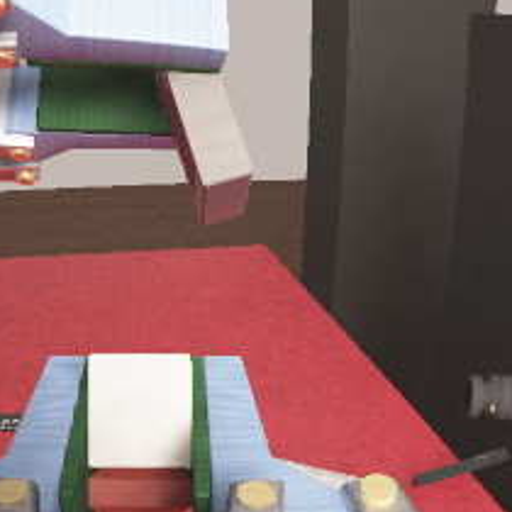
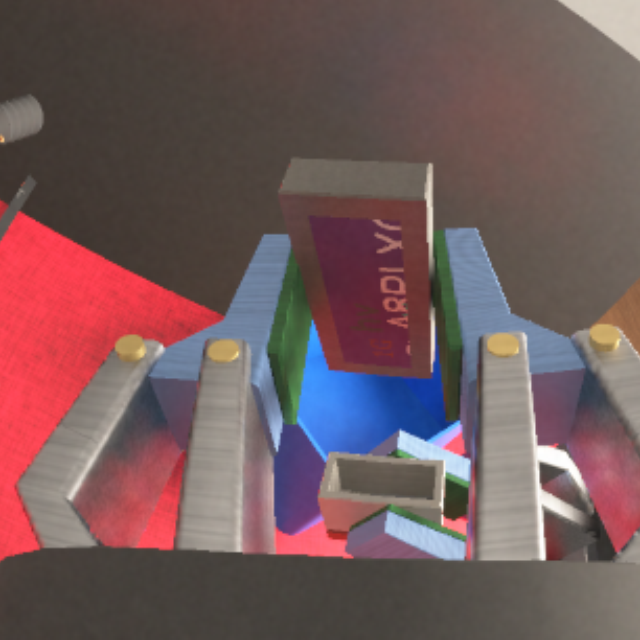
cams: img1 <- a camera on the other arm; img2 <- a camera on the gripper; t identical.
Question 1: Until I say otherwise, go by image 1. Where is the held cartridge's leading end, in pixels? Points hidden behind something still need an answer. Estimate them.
(225, 202)
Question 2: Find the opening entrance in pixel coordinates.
(144, 362)
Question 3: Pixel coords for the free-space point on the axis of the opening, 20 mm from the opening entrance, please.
(145, 249)
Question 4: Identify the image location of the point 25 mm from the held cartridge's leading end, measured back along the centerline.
(186, 85)
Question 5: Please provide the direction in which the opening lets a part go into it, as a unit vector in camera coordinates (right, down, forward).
[0.01, 0.96, -0.27]
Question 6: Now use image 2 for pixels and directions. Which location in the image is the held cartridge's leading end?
(382, 359)
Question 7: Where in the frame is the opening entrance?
(382, 478)
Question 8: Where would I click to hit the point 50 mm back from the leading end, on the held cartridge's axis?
(359, 211)
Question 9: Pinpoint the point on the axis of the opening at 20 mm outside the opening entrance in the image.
(378, 430)
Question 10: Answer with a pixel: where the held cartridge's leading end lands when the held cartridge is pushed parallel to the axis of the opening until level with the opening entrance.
(387, 435)
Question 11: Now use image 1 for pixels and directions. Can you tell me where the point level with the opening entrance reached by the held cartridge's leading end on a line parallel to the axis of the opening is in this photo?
(230, 362)
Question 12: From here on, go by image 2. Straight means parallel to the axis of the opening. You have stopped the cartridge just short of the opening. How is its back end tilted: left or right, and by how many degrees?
Left, 3°
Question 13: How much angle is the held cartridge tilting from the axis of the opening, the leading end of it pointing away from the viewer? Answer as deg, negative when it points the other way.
16
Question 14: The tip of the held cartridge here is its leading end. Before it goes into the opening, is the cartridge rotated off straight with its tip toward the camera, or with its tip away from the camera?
It's rotated with its tip away from the camera.
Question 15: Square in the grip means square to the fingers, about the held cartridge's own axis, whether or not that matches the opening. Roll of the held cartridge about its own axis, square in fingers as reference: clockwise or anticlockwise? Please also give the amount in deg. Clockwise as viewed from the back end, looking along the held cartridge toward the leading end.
clockwise, 8°
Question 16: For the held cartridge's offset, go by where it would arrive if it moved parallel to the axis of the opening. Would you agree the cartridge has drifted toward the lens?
No
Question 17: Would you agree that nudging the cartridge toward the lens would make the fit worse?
No
